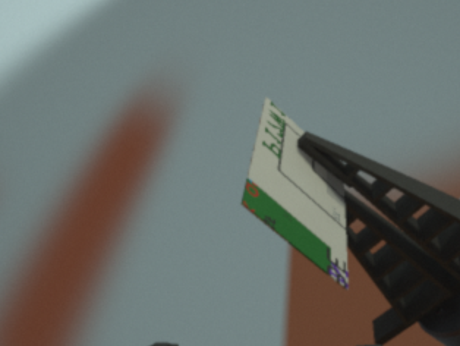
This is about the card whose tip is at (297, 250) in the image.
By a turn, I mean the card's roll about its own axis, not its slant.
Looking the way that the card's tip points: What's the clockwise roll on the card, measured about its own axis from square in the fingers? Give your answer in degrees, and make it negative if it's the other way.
-5

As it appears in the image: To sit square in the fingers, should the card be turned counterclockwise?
Yes

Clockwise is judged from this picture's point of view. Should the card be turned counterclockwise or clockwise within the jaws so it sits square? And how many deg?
5° counterclockwise
